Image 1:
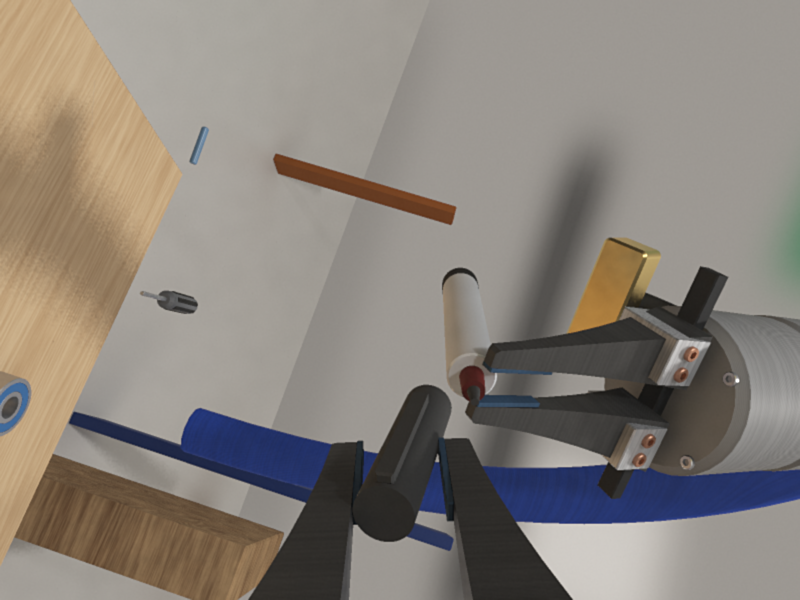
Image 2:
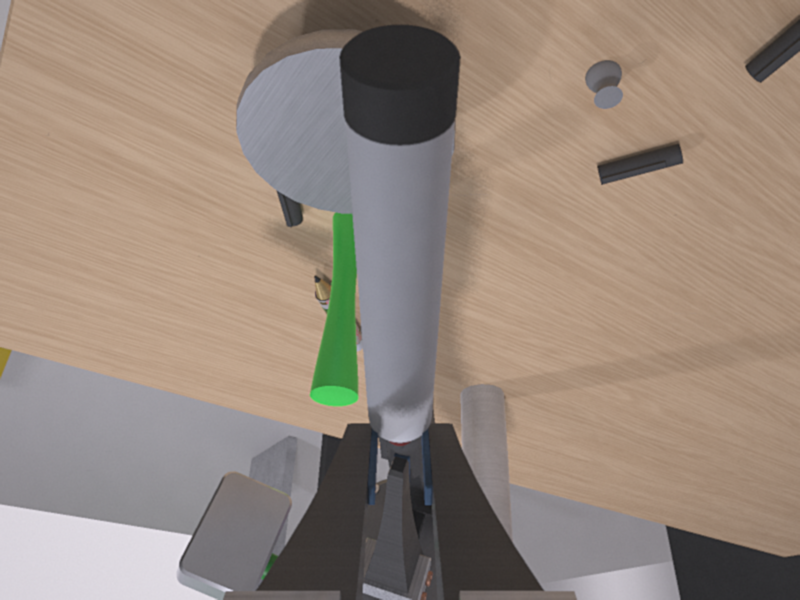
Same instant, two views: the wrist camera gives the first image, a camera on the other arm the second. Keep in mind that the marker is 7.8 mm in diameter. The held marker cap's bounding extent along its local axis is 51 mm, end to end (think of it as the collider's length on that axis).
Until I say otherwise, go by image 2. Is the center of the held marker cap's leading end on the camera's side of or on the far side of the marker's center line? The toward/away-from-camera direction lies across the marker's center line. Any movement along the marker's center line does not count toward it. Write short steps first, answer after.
Image 2: leading end at [406, 413], marker at [400, 445]
Image 1: leading end at [428, 405], marker at [474, 401]
Let g be the gap along the axis, d the offset away from image 2's camera, and s the offset to the right in image 2
s ≈ 1.8 mm
In image 2 it looks -8.9 mm out along the axis: 0.45 g - 0.89 d + 0.01 s = -8.9
In image 1 it looks -12.8 mm across the axis (right is positive): -0.91 d - 0.41 s = -12.8
Solving: g = 6.4 mm, d = 13.3 mm
Final answer: Far side
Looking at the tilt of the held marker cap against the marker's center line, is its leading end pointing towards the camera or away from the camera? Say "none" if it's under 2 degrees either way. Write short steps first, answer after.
Leading end at [406, 413]
30 mm back along its center line: [406, 444]
If it were straight, that would be at [405, 460]
The difference has a component of 15.2 px away from the camera
At about 2.84 px/mm, that's 15.2 / 2.84 = 5.4 mm
Its rear end leans asin(5.4 / 30) = 10° that way, so its leading end points towards the camera
Final answer: Towards
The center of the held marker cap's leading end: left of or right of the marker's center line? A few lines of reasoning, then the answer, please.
Leading end at [406, 413], marker at [400, 445]
Gap along the axis ≈ 6.4 mm
Pushed straight on, it lands at [406, 401]
Its miss has a component of 6.5 px right
Scale that way ≈ 3.69 px/mm
Offset = 6.5 / 3.69 = 1.8 mm
Final answer: Right
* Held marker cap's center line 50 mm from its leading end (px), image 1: [384, 512]
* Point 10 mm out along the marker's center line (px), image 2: [400, 462]
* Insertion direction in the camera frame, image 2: [0.00, -0.64, -0.77]
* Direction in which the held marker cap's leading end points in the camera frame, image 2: [-0.01, -0.49, -0.87]
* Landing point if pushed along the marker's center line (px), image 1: [428, 395]
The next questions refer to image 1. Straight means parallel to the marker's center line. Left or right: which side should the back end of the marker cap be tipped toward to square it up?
Right
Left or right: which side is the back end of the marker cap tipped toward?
Left
